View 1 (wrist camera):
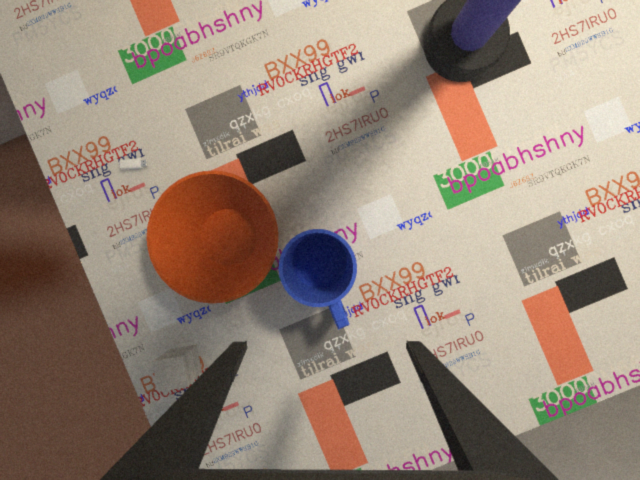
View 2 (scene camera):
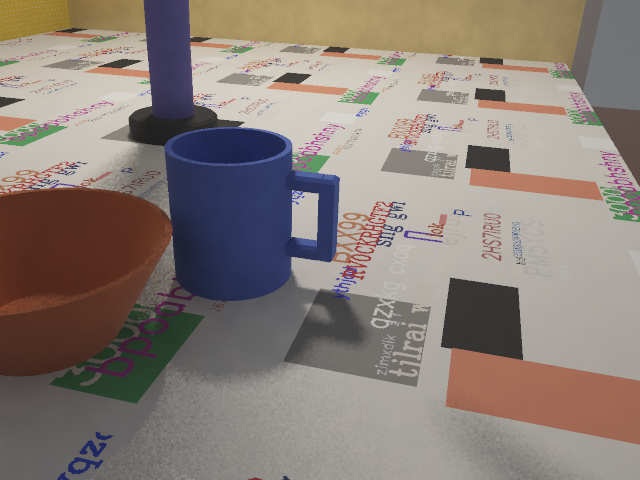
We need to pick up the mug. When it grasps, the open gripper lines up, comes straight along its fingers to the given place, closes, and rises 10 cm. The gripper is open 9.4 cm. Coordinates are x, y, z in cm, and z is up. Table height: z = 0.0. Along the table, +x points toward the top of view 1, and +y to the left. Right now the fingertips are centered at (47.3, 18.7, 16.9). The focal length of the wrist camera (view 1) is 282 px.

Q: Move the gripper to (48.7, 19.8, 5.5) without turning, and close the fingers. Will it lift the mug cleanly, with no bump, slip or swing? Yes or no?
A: Yes

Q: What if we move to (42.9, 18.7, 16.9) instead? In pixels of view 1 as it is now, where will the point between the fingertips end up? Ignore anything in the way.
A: (326, 418)

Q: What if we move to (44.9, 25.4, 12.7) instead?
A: (236, 354)
